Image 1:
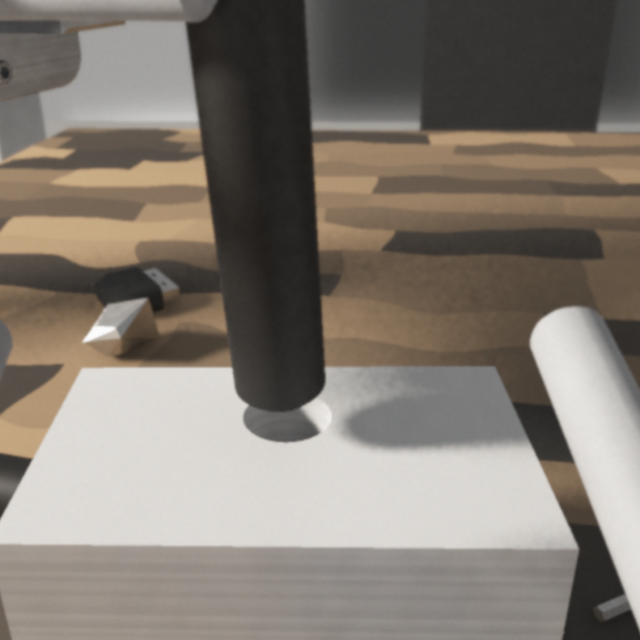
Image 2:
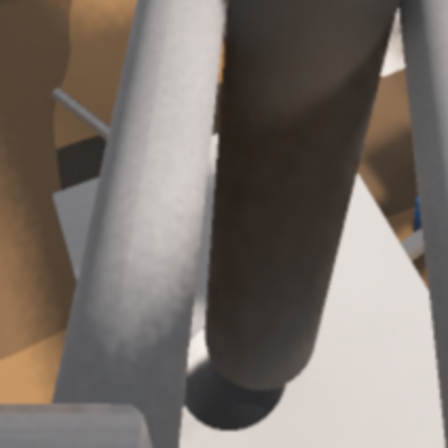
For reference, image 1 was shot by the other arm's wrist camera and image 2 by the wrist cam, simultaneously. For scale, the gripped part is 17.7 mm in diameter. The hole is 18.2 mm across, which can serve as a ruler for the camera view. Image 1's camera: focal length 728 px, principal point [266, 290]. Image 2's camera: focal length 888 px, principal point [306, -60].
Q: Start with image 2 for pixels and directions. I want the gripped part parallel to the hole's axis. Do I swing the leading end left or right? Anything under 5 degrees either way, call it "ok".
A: right
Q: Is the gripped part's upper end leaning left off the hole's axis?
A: no
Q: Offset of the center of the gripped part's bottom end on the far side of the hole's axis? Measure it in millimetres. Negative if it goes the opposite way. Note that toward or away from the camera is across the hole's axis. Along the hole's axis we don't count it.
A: 0
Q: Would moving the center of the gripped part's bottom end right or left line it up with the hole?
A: left
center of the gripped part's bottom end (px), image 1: [280, 389]
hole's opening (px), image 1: [286, 415]
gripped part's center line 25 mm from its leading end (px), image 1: [270, 277]
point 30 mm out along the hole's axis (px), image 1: [283, 282]
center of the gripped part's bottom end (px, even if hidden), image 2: [259, 338]
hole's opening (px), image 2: [232, 372]
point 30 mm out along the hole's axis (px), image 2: [220, 278]
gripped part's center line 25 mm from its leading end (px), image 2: [272, 254]
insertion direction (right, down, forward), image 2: [0.00, 0.76, 0.65]
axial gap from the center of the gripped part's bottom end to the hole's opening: 9 mm
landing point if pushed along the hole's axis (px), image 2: [261, 365]
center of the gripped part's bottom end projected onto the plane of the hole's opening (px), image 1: [281, 429]
